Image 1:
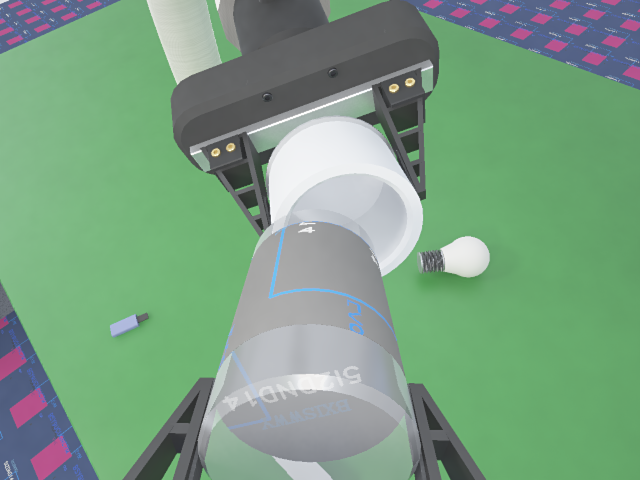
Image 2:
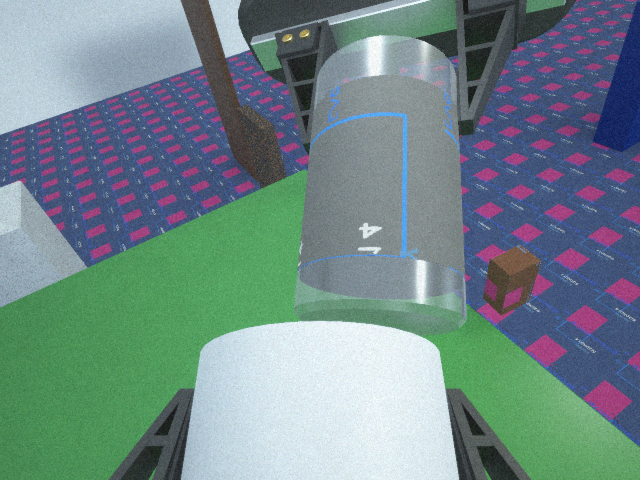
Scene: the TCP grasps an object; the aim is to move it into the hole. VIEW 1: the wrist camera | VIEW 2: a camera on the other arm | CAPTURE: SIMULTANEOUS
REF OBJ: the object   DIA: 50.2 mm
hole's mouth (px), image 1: (348, 232)
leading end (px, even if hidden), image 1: (315, 263)
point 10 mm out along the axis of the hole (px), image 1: (353, 246)
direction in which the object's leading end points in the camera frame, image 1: [0.01, -0.46, 0.89]
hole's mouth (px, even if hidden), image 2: (320, 362)
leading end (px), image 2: (377, 324)
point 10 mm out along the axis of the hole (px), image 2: (320, 328)
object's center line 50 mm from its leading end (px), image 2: (381, 175)
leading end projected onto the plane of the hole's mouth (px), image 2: (380, 363)
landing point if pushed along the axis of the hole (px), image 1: (312, 246)
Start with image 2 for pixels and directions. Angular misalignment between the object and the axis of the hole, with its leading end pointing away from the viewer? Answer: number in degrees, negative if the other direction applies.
+11
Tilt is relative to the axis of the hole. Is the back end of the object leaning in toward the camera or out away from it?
toward
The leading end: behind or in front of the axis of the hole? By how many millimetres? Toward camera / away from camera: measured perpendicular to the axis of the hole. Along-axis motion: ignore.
behind, 2 mm
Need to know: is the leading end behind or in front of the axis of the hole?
behind
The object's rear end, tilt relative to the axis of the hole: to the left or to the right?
right
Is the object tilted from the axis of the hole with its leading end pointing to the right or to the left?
left
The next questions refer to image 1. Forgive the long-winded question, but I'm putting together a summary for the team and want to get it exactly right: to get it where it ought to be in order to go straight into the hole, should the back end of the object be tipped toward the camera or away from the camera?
Away
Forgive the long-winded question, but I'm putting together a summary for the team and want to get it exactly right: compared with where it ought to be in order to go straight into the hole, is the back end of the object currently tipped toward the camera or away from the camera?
Toward
